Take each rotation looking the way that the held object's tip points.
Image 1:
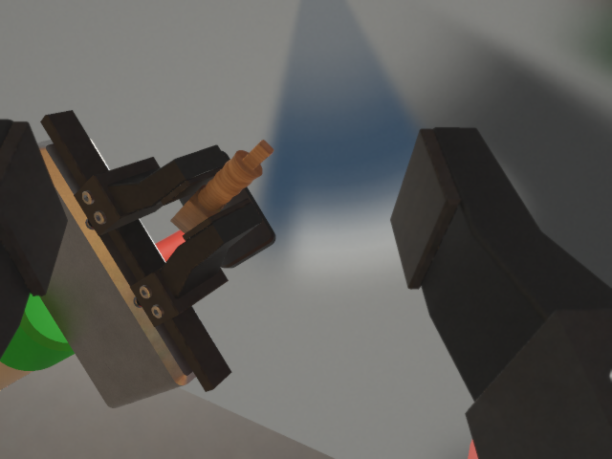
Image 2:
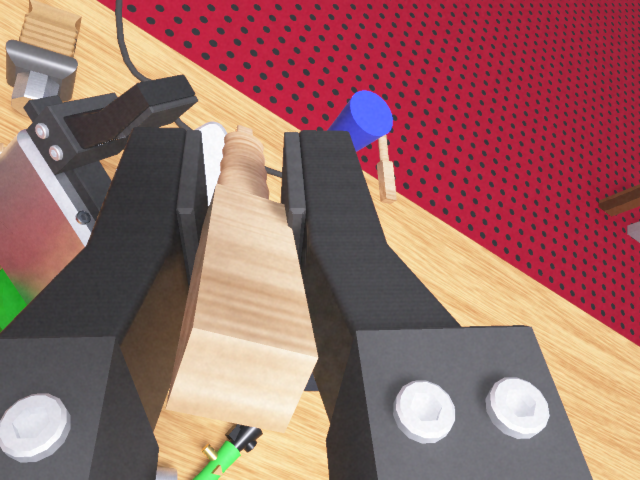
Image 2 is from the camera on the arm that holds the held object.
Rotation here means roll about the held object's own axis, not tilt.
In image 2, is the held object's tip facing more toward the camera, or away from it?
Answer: away
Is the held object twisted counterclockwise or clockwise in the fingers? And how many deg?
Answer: 18 degrees clockwise
